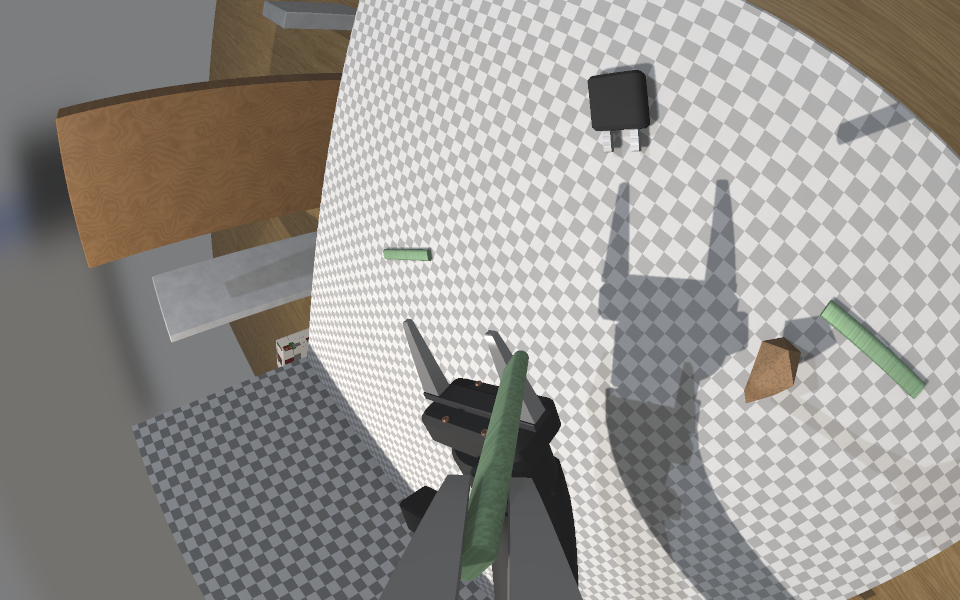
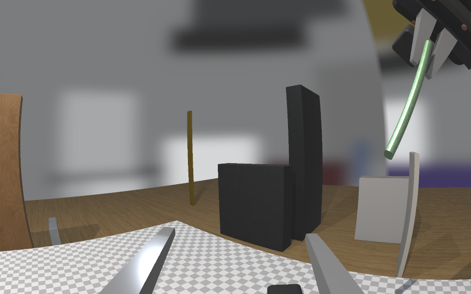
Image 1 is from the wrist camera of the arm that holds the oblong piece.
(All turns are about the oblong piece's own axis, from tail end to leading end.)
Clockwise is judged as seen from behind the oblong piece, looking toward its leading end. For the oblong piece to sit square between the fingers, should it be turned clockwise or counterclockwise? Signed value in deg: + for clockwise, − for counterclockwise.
-28
